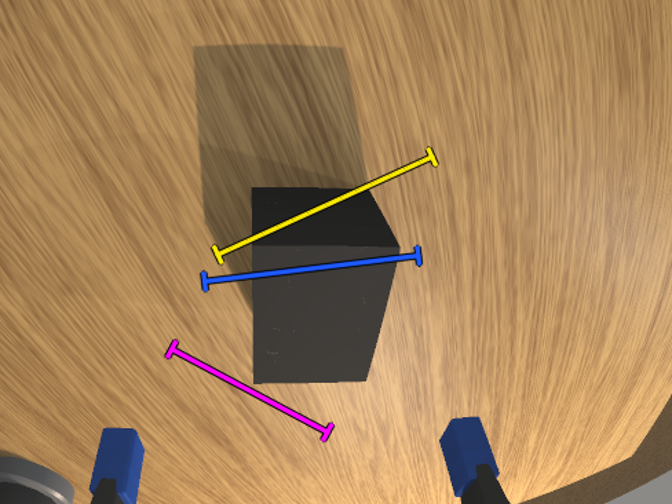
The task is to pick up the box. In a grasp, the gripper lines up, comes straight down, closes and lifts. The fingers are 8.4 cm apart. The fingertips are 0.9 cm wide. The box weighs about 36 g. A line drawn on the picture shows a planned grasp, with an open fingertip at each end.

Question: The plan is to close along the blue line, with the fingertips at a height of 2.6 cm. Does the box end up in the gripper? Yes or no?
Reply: Yes
